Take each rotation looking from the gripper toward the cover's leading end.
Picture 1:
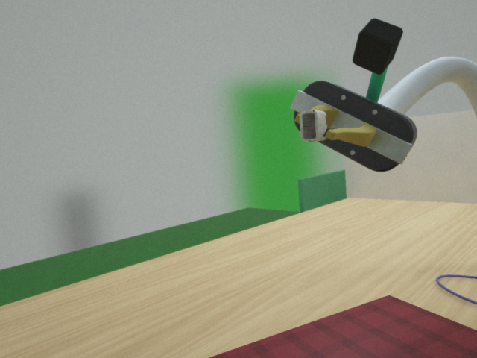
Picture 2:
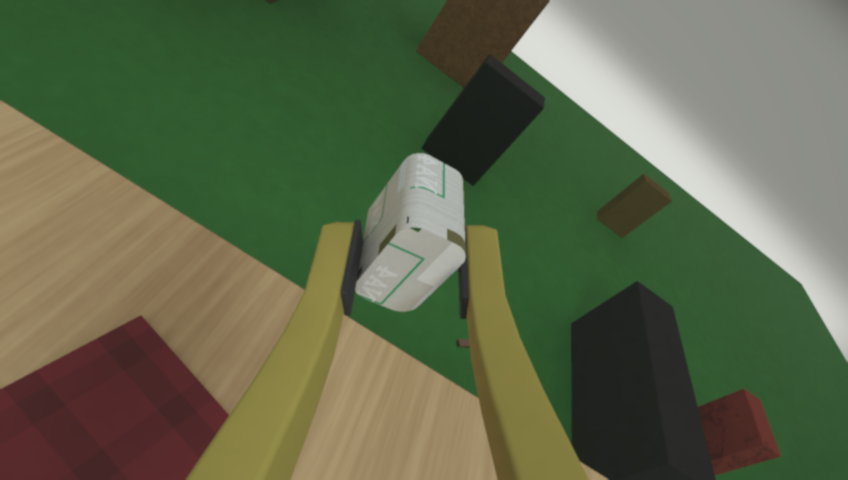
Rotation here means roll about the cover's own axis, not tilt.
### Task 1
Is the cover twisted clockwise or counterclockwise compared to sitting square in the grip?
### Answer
Clockwise

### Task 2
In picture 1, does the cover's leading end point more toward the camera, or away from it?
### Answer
Toward

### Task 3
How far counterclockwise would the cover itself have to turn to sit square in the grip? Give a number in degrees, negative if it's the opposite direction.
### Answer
31
